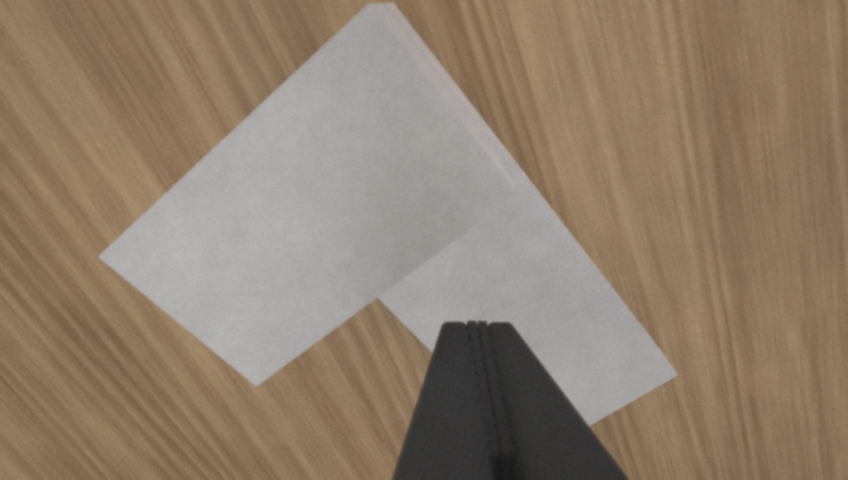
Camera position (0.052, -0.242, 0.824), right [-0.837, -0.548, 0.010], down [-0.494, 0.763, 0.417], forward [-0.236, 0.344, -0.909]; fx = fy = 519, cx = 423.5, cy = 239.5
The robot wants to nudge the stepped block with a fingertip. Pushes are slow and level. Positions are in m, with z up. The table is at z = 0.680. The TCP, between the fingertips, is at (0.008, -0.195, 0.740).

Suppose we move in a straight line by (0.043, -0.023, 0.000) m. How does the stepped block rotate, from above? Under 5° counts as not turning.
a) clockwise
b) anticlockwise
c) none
c
